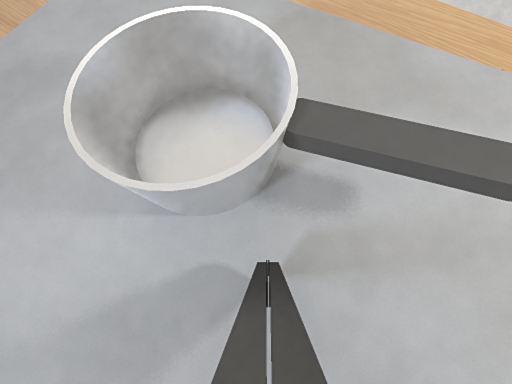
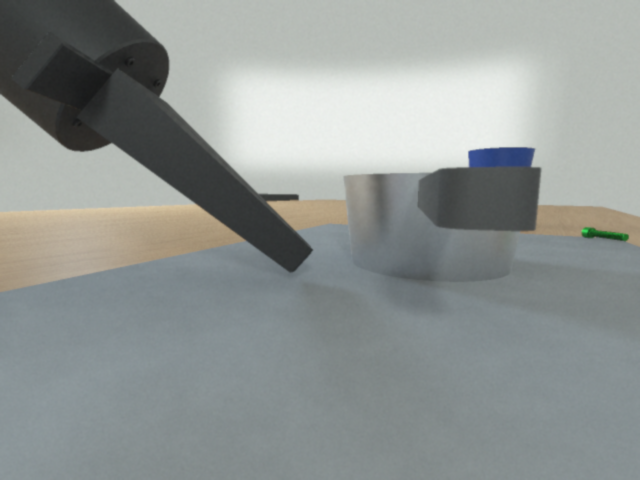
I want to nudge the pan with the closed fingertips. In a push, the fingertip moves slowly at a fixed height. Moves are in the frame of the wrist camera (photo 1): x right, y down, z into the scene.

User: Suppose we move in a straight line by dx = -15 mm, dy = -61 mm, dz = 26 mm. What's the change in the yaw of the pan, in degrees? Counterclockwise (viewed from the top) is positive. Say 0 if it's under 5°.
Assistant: 7
